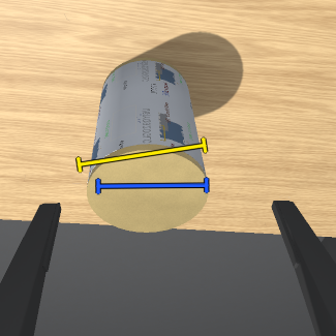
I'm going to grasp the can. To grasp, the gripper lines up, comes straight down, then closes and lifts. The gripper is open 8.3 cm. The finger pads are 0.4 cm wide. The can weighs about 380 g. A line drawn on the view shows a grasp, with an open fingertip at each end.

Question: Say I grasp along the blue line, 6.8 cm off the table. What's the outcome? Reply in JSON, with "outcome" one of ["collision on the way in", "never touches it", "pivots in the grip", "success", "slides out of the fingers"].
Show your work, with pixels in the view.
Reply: Open fingertips: (98, 186) and (206, 185)
Way in: clear.
The fingers overlap it by 4.2 cm from their tips.
They meet a corner or a slope.
That's too steep for friction to hold.
Answer: {"outcome": "slides out of the fingers"}
